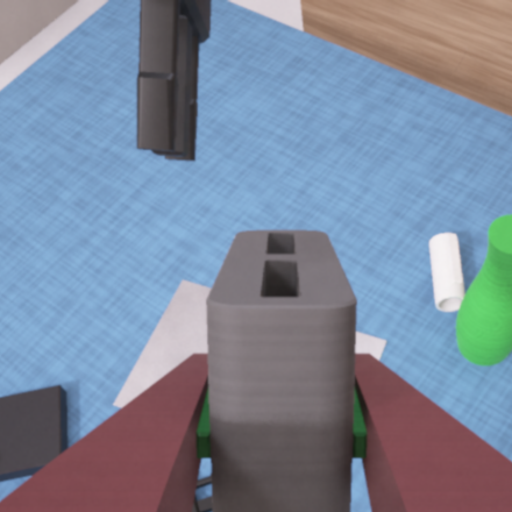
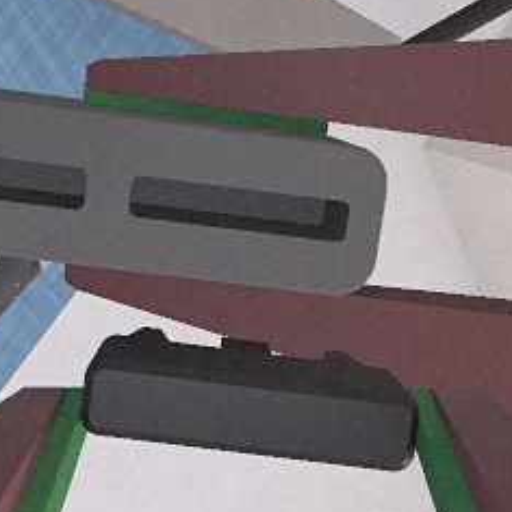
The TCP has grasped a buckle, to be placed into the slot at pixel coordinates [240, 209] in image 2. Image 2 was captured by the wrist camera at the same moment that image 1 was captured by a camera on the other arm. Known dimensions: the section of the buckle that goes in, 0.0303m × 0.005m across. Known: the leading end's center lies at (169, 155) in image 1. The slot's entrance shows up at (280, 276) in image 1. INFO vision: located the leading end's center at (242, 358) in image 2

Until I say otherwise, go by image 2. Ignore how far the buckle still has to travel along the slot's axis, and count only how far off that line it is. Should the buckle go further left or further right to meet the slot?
right
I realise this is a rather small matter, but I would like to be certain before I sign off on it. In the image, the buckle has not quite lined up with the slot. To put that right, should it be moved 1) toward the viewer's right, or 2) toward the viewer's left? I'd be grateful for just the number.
1
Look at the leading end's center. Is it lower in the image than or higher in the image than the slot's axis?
Lower
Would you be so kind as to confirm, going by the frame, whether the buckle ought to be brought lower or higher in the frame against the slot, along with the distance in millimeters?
Higher, 17 mm
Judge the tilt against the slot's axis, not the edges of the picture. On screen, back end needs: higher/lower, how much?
Lower, 4°
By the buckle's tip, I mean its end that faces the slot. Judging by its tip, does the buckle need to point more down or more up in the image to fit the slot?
up
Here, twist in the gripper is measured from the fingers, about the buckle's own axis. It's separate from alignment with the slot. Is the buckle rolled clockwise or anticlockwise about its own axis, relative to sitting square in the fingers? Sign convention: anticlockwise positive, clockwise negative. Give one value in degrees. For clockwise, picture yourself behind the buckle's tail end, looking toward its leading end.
-7
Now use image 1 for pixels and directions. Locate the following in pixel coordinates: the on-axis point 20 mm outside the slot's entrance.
(280, 149)
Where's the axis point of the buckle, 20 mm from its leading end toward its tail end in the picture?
(173, 18)
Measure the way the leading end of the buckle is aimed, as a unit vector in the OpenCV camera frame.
[-0.06, 0.98, 0.18]
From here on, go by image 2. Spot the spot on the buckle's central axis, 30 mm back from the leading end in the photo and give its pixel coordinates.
(248, 400)
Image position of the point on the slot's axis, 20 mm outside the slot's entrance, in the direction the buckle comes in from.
(256, 226)
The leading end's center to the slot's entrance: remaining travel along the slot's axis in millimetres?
19 mm
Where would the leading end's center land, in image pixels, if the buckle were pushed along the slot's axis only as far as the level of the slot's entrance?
(228, 328)
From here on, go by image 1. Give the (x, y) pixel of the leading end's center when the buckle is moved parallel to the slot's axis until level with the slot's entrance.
(174, 277)
